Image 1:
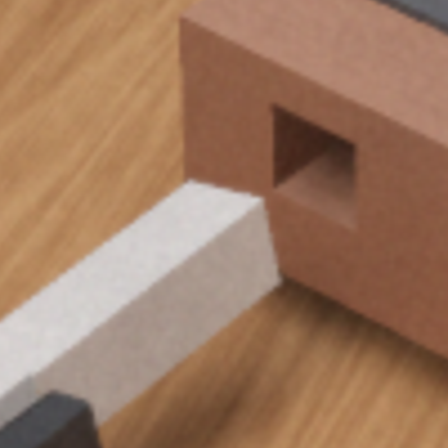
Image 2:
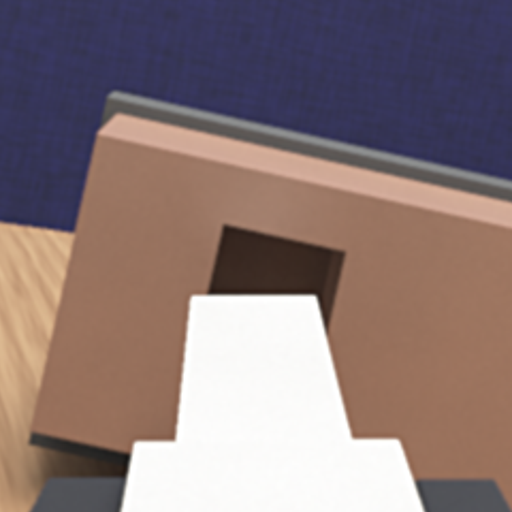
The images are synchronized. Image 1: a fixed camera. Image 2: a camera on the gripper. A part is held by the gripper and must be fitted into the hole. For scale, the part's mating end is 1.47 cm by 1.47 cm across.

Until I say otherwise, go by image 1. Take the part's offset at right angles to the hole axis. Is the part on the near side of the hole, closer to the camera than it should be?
No
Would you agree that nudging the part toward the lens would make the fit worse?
No
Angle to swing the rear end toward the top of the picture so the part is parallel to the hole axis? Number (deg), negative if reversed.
1
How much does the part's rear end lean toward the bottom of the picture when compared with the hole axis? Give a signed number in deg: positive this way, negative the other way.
1
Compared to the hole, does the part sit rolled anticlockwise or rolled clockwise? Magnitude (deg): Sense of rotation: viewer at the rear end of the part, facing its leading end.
Anticlockwise, 12°
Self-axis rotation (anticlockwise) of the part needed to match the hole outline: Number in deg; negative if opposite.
-12
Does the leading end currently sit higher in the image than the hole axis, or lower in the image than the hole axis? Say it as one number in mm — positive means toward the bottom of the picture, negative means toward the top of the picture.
0.9
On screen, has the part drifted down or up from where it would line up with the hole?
Down
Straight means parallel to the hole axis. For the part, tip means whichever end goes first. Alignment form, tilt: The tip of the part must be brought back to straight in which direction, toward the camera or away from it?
The tip must be brought back 2° toward the camera.
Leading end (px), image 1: (234, 231)
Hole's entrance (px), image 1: (314, 167)
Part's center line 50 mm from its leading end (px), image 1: (20, 397)
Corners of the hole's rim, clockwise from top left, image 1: (271, 102), (356, 144), (355, 231), (273, 189)
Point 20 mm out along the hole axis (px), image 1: (230, 227)
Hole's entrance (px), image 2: (270, 298)
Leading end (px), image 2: (252, 357)
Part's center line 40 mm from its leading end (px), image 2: (261, 491)
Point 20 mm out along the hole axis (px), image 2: (269, 342)
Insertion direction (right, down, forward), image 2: [-0.02, -0.02, 1.00]
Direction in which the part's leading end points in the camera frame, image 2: [-0.05, -0.02, 1.00]
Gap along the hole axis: 17.3 mm
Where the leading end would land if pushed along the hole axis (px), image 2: (255, 318)
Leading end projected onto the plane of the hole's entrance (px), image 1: (307, 179)
